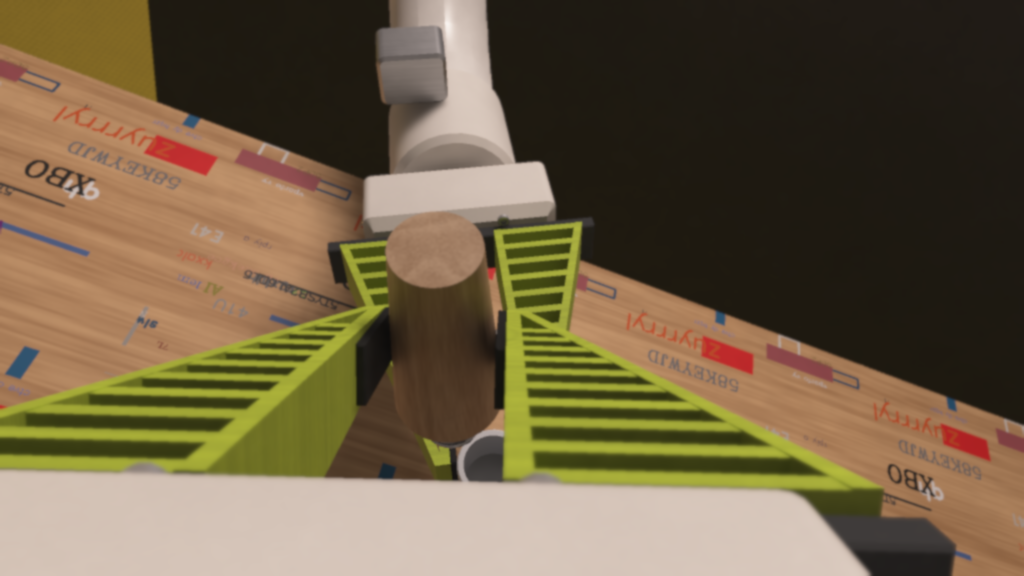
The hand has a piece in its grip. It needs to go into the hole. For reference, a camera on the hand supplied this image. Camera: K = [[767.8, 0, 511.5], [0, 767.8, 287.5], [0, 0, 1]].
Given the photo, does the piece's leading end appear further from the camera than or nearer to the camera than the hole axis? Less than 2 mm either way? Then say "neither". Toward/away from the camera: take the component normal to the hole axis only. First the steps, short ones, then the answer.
Tip at [452, 422], hole at [493, 463]
Gap along the axis ≈ 25.1 mm
Pushed straight in, it lands at [456, 453]
Its miss has a component of 13.6 px further from the camera
Scale that way ≈ 3.32 px/mm
Offset = 13.6 / 3.32 = 4.1 mm
So: further

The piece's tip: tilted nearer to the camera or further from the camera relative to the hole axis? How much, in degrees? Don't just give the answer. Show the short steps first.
Tip at [452, 422]
50 mm back along its center line: [441, 316]
If it were straight, that would be at [440, 335]
The difference has a component of 19.4 px further from the camera
At about 4.17 px/mm, that's 19.4 / 4.17 = 4.7 mm
Its tail end leans asin(4.7 / 50) = 5° that way, so its tip points nearer to the camera
So: nearer, 5°

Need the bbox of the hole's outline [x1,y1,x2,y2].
[463, 435, 522, 493]

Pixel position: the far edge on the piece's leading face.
[450, 397]
